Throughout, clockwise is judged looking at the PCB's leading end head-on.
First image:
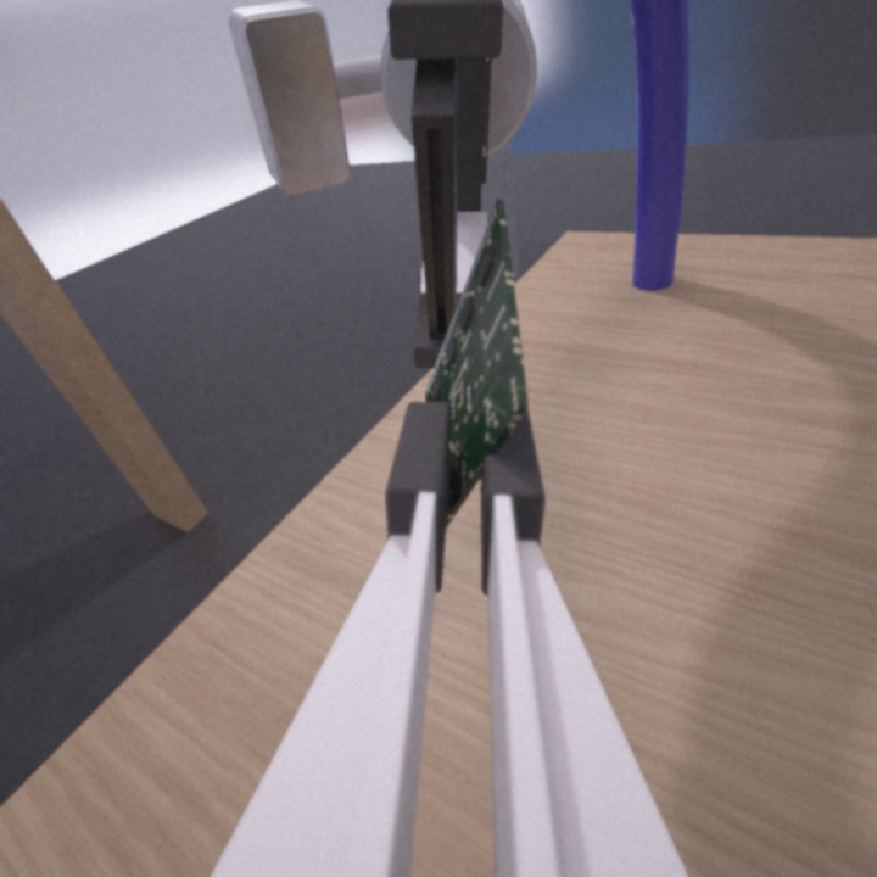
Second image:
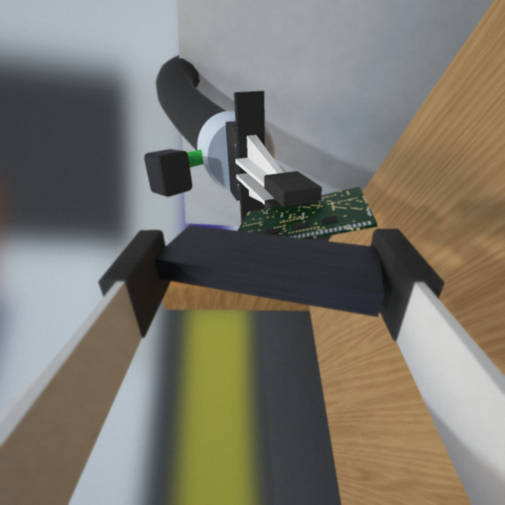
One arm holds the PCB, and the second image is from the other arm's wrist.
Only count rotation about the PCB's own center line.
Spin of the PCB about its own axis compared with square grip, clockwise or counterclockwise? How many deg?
Counterclockwise, 16 degrees
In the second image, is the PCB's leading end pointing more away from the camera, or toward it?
Toward
